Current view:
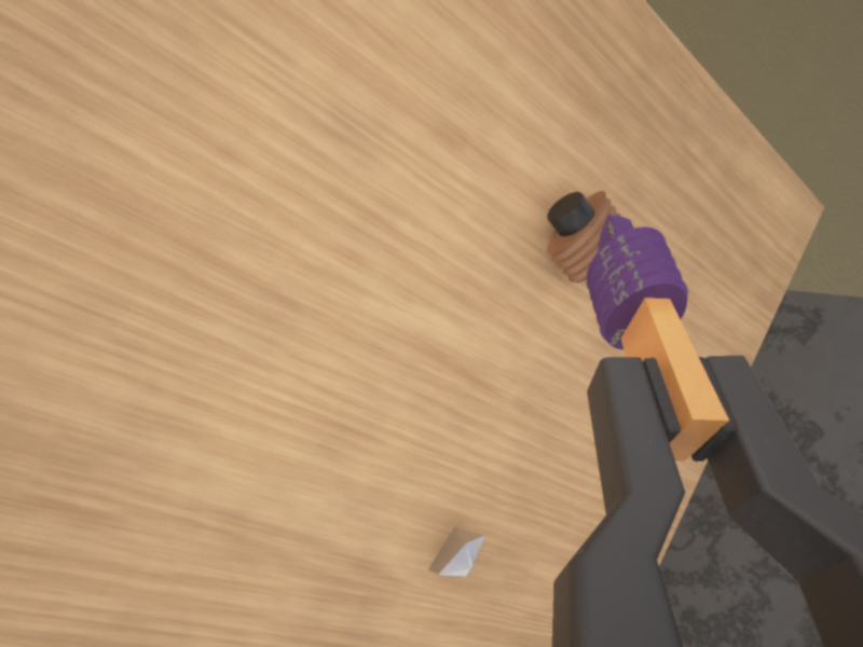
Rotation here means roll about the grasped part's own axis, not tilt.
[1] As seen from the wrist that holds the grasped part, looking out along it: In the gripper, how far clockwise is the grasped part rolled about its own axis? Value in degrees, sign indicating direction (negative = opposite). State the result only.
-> +5
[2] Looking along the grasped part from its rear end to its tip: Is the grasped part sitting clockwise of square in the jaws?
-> Yes
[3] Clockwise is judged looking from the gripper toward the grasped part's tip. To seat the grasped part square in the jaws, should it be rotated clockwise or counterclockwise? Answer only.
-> Counterclockwise
